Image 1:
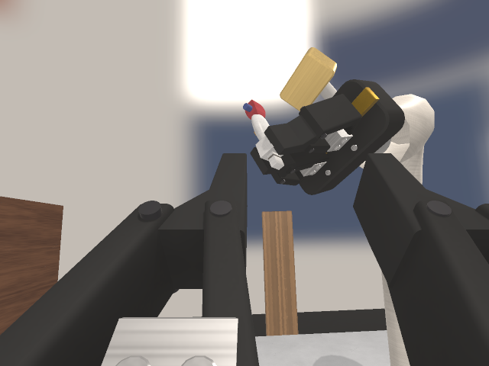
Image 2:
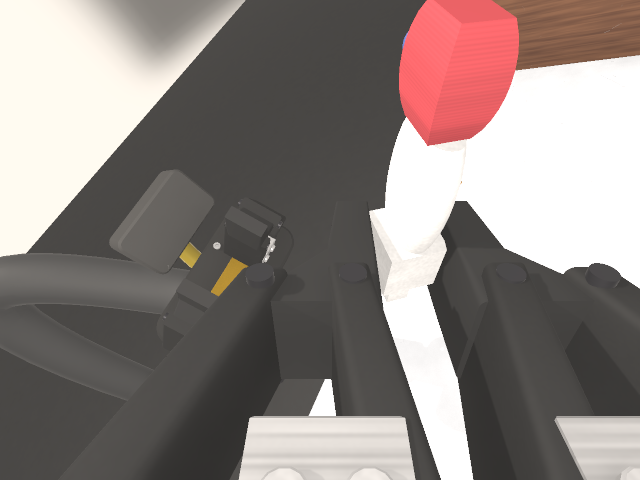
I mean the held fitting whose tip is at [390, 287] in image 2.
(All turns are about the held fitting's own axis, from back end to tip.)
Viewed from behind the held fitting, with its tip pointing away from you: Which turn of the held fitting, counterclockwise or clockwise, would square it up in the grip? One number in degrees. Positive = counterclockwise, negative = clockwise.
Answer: -16.4
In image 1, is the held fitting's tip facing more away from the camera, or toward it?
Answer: toward
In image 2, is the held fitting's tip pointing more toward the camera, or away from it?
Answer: away
